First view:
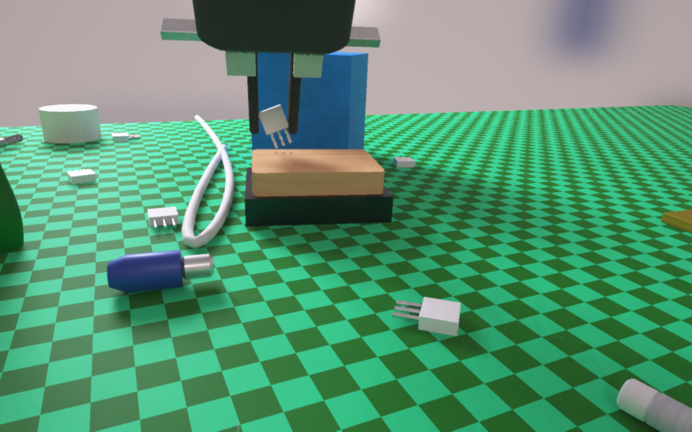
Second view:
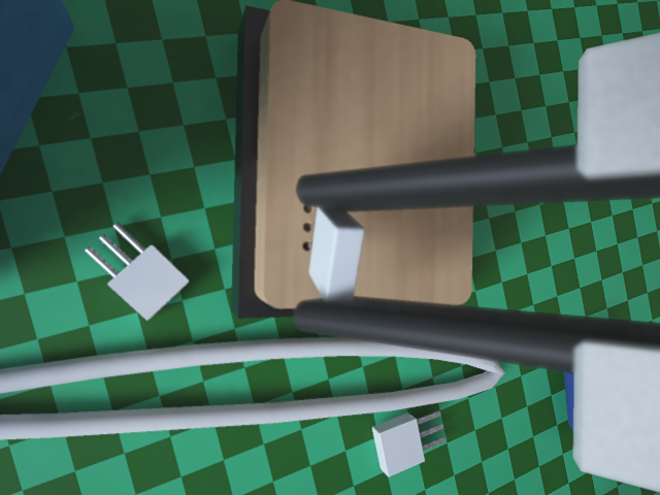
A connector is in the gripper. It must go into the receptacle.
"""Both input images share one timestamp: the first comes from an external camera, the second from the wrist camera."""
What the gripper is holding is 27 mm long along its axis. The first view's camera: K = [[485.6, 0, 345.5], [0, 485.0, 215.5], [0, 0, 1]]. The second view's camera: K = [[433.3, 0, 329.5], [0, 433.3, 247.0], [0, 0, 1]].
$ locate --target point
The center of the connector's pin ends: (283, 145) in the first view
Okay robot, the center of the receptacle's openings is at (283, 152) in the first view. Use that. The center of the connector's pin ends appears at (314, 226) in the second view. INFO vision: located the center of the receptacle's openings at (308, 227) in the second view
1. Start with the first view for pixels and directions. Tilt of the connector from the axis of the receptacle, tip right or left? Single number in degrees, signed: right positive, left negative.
21
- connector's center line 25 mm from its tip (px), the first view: (270, 111)
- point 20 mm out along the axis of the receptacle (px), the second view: (333, 222)
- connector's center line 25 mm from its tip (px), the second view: (342, 264)
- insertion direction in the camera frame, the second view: [-0.33, 0.01, 0.94]
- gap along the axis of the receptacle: 5 mm
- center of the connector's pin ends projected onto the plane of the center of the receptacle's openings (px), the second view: (308, 227)
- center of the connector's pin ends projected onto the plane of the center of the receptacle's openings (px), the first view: (283, 153)
